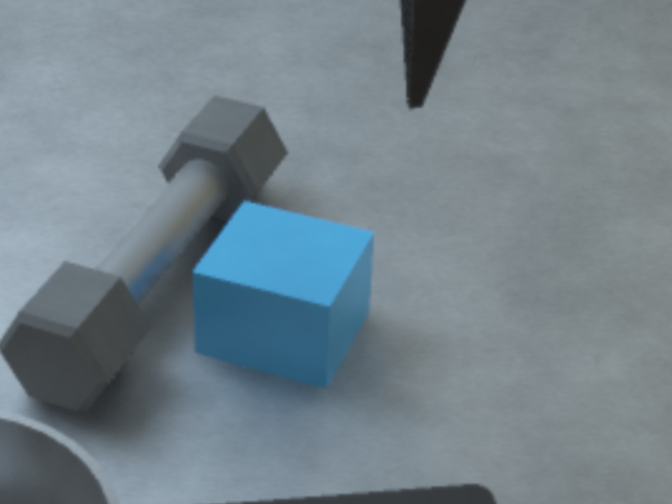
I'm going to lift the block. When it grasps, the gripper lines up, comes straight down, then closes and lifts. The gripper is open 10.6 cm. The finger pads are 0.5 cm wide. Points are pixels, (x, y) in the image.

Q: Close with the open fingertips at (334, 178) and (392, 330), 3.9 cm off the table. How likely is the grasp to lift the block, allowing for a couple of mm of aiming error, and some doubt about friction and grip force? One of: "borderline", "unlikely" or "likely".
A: unlikely
